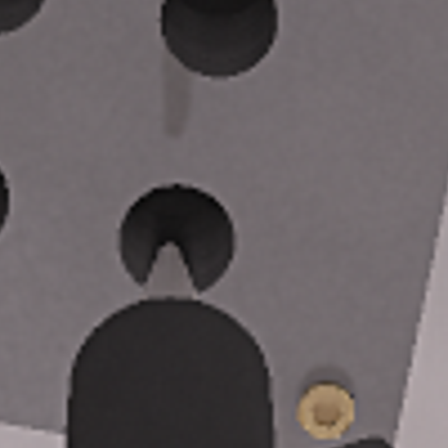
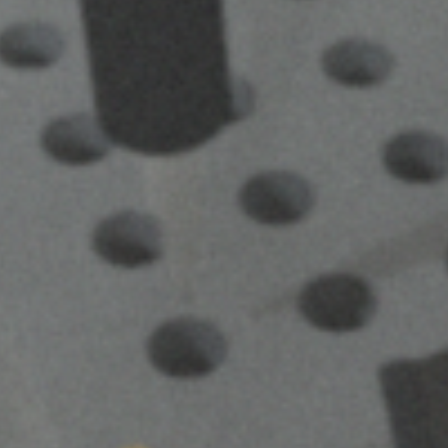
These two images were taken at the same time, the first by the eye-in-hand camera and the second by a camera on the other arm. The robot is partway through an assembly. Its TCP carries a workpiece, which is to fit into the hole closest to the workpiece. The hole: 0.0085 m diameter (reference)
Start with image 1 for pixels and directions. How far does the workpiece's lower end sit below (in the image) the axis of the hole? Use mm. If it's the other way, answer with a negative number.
-0.6
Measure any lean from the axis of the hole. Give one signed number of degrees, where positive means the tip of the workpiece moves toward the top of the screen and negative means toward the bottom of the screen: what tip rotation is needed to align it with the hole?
-5
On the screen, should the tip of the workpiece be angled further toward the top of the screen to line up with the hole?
No
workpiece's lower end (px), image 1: [169, 254]
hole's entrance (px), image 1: [176, 241]
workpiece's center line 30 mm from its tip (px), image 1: [170, 406]
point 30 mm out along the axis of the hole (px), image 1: [171, 351]
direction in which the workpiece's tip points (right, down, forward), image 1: [-0.04, -0.29, 0.96]
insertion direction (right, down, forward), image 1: [-0.03, -0.21, 0.98]
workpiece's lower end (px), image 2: [188, 299]
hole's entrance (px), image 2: [187, 347]
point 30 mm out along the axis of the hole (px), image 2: [180, 130]
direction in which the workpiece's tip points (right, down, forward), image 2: [0.06, 0.68, 0.73]
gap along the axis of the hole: 6.3 mm
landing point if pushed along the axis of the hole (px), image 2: [189, 342]
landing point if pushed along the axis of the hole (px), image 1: [170, 233]
